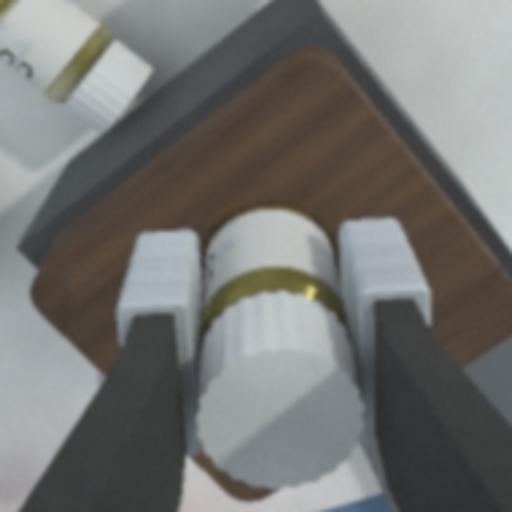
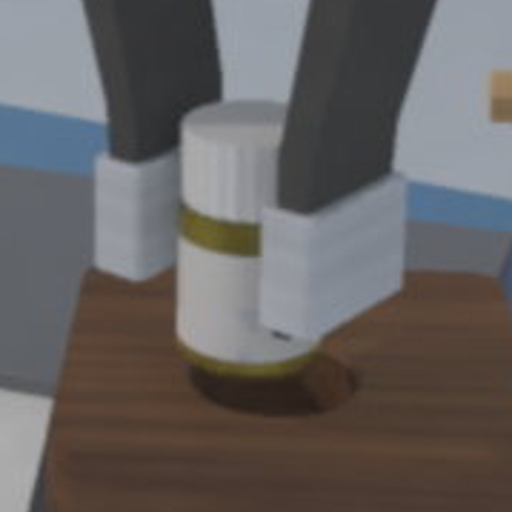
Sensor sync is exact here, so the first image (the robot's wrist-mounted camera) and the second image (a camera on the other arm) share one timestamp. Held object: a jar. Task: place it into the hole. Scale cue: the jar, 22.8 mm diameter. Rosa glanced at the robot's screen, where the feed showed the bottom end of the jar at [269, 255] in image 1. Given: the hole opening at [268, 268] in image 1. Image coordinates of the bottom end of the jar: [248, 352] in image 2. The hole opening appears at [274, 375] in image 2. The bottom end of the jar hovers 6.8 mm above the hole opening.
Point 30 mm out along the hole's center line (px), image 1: [275, 377]
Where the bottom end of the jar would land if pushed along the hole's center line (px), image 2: [248, 390]
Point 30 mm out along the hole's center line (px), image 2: [279, 206]
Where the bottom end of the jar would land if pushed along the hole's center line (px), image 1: [267, 236]
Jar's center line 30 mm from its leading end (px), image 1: [277, 370]
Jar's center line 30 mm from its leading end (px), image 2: [252, 178]

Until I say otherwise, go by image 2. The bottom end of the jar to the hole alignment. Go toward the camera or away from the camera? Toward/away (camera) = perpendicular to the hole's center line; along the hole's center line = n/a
Away
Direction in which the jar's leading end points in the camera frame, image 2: [0.03, 0.94, 0.35]

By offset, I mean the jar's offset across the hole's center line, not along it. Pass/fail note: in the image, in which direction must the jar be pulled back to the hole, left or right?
Right

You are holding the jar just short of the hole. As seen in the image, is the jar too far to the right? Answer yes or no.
No
